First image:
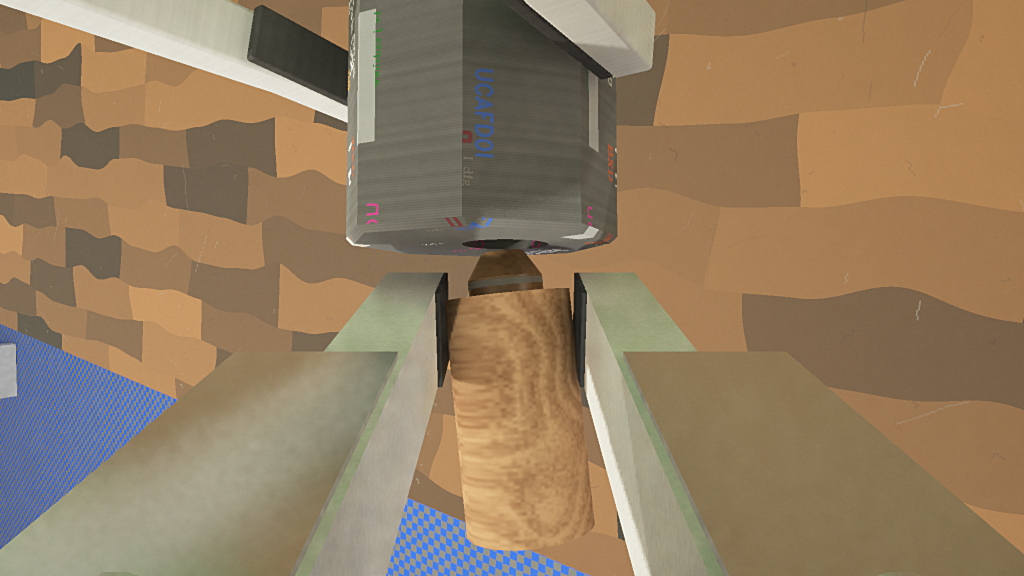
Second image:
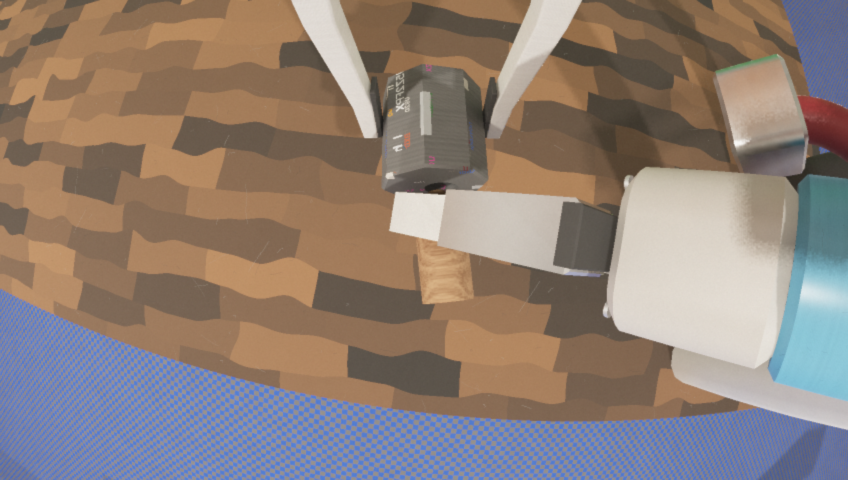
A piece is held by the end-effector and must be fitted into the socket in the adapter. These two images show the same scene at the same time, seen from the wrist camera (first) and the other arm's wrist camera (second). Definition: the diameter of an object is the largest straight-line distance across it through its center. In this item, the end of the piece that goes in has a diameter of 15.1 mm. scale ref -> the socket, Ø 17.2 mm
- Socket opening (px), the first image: (505, 244)
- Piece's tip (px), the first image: (502, 252)
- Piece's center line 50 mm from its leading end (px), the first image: (528, 502)
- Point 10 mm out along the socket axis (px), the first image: (505, 295)
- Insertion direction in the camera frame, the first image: [0.00, -1.00, 0.05]
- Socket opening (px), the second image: (441, 188)
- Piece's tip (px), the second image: (436, 191)
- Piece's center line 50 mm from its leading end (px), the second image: (447, 291)
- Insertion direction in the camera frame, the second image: [-0.02, -0.98, 0.19]
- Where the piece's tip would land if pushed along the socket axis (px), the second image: (436, 189)
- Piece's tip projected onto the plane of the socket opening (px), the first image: (502, 246)
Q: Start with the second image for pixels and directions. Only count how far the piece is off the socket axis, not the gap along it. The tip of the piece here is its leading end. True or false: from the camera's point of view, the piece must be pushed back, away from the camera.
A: False
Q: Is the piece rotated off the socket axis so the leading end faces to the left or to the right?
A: Left
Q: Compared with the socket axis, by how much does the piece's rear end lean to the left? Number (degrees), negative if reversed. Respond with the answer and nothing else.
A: -4
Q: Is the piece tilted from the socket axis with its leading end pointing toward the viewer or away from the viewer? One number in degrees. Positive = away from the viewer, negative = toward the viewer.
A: -4
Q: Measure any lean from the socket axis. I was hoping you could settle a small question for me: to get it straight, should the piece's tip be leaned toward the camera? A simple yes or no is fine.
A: No
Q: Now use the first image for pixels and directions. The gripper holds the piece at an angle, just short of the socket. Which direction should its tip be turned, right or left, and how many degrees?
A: Right, 6 degrees
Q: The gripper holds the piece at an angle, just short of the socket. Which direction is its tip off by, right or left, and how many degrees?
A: Left, 6 degrees
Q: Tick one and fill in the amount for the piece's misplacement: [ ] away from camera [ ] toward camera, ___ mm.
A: Away from camera, 3.0 mm
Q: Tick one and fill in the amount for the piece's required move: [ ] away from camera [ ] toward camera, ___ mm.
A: Toward camera, 3.0 mm
